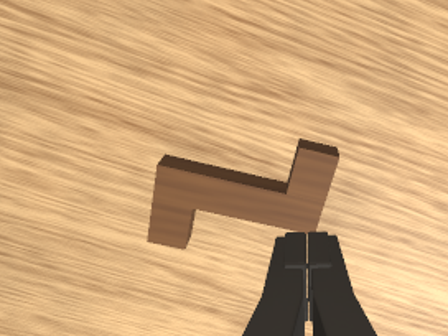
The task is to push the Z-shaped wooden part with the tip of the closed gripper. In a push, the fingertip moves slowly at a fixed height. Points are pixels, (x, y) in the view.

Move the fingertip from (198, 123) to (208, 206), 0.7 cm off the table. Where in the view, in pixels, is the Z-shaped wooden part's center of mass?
(240, 195)

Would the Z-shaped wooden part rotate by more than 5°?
Yes
